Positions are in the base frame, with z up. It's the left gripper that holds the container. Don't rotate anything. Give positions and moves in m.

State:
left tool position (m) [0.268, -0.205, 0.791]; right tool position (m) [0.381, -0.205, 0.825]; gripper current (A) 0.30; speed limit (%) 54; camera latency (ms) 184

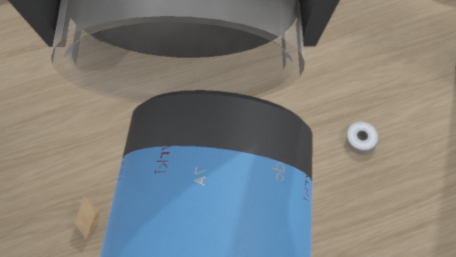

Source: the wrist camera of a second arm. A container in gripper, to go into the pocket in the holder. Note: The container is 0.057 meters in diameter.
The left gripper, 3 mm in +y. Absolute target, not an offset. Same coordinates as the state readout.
[0.268, -0.202, 0.791]
